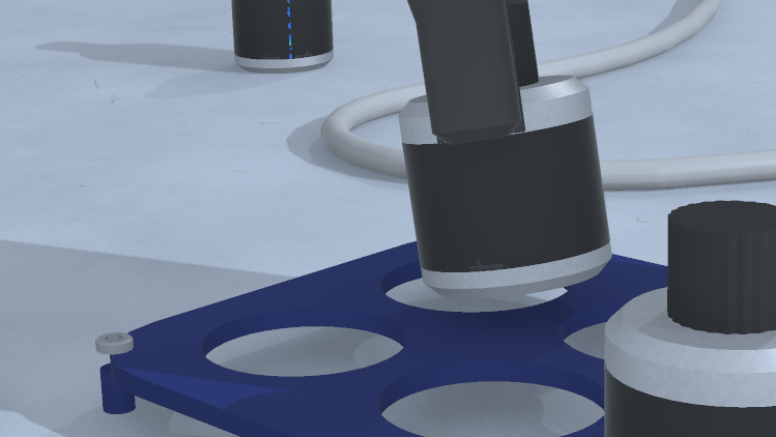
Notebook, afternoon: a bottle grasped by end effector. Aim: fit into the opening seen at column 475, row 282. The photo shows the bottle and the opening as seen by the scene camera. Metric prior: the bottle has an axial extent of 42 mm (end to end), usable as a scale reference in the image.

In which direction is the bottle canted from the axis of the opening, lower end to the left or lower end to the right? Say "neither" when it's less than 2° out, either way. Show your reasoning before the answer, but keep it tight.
Lower end at [518, 280]
20 mm back along its center line: [500, 153]
If it were straight, that would be at [516, 155]
The difference has a component of 16.0 px to the left
At about 6.57 px/mm, that's 16.0 / 6.57 = 2.4 mm
Its tail end leans asin(2.4 / 20) = 7° that way, so its lower end points to the right
So: Right
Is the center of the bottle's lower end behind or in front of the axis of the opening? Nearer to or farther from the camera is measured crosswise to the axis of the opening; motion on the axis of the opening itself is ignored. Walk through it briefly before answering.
Lower end at [518, 280], opening at [475, 282]
Gap along the axis ≈ 4.8 mm
Pushed straight in, it lands at [518, 309]
Its miss has a component of 28.0 px toward the viewer
Scale that way ≈ 1.91 px/mm
Offset = 28.0 / 1.91 = 14.7 mm
So: In front
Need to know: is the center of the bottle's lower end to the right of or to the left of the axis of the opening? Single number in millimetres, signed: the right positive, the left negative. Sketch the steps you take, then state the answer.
Lower end at [518, 280], opening at [475, 282]
Gap along the axis ≈ 4.8 mm
Pushed straight in, it lands at [518, 309]
Its miss has a component of 42.9 px to the right
Scale that way ≈ 6.29 px/mm
Offset = 42.9 / 6.29 = 6.8 mm
So: +6.8
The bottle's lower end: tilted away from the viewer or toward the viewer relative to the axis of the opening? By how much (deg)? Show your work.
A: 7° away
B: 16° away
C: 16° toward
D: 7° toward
Lower end at [518, 280]
20 mm back along its center line: [500, 153]
If it were straight, that would be at [516, 155]
The difference has a component of 3.8 px away from the viewer
At about 1.52 px/mm, that's 3.8 / 1.52 = 2.5 mm
Its tail end leans asin(2.5 / 20) = 7° that way, so its lower end points toward the viewer
So: D
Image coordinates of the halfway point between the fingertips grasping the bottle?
[491, 126]
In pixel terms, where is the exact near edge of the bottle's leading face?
[518, 295]
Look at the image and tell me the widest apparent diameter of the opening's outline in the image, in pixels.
192 px
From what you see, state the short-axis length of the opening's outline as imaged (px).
57 px
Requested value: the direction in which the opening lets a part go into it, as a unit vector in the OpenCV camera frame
[0.05, 0.96, 0.26]
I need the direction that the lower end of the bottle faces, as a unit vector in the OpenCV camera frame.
[0.16, 0.98, 0.12]
